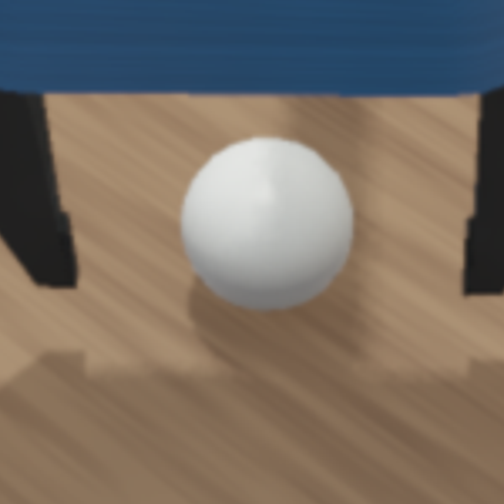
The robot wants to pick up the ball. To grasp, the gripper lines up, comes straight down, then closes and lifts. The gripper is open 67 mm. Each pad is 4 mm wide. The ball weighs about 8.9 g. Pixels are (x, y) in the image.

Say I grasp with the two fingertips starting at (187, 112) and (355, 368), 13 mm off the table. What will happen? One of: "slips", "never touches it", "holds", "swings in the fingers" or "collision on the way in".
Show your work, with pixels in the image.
Way in: clear.
The fingers overlap it by 18 mm from their tips.
Width at the pads: 30 mm
Once gripped, the pads press on it head-on.
Weight: about 8.9 g
Center of mass: (267, 225), 0 mm horizontally from the middle of where it's gripped
The pads can hold that.
Answer: holds
